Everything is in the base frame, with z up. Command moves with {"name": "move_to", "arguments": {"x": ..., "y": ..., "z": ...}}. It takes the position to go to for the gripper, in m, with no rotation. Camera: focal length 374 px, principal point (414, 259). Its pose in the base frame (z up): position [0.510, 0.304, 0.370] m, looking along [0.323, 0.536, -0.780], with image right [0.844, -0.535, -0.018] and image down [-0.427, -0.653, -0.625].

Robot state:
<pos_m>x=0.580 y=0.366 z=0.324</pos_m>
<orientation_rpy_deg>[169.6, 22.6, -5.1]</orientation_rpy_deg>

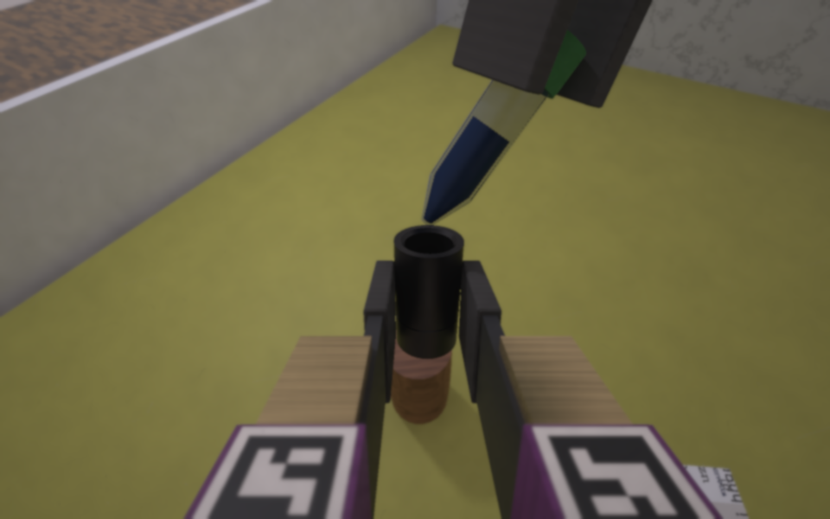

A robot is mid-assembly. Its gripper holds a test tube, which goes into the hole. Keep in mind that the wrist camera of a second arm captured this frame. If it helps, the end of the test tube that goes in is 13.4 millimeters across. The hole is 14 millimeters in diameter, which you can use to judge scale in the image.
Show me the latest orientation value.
[169.6, 22.6, -5.1]

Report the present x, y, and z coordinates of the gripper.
x=0.580 y=0.366 z=0.324
